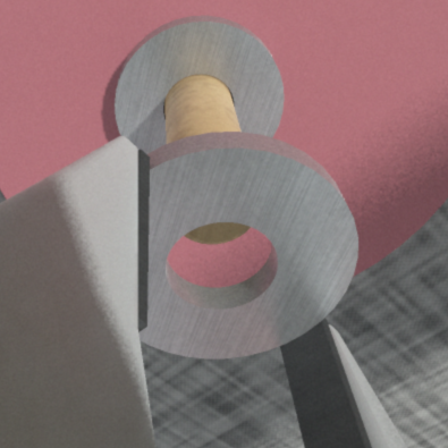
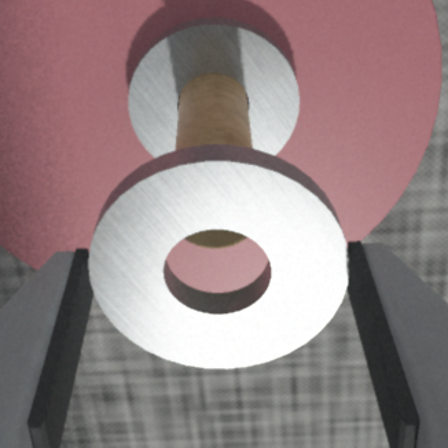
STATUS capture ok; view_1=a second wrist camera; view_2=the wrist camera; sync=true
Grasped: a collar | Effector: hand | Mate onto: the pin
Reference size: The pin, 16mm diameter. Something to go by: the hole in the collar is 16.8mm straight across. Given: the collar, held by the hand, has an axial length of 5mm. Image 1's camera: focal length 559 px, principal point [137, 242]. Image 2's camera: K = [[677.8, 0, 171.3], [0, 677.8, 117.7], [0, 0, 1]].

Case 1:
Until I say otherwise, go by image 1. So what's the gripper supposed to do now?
It's lined up and straight, so slide it straight on.
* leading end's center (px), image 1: [218, 247]
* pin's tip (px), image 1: [215, 213]
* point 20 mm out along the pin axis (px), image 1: [227, 289]
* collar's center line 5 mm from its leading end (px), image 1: [221, 267]
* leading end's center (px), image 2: [217, 252]
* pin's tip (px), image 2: [214, 218]
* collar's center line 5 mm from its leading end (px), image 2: [217, 272]
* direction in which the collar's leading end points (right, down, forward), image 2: [0.05, -0.45, 0.89]
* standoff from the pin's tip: 9.7 mm
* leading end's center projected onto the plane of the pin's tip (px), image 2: [216, 216]
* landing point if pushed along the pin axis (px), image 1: [212, 213]

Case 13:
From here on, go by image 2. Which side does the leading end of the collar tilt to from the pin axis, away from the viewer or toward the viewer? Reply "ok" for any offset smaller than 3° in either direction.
ok

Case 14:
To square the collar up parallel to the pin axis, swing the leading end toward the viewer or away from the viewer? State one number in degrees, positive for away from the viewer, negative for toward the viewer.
0
